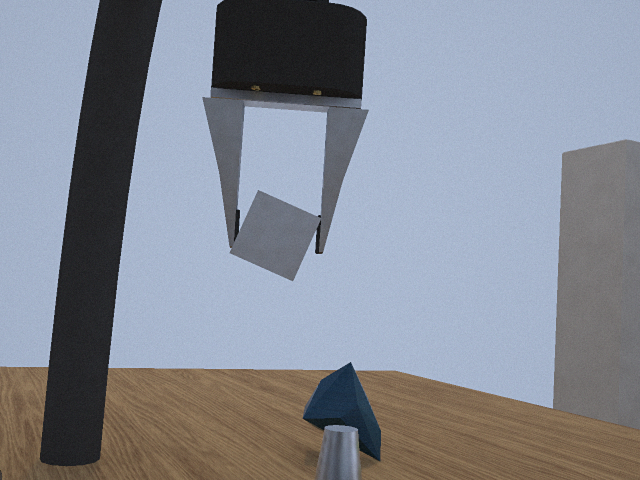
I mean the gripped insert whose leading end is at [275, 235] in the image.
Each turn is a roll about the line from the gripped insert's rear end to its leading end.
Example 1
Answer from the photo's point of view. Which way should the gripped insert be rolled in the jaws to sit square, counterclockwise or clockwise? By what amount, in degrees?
20° counterclockwise
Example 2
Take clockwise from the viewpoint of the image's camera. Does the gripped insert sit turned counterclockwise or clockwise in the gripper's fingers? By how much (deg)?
20° clockwise
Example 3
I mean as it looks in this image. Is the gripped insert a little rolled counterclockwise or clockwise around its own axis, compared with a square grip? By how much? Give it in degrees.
20° clockwise
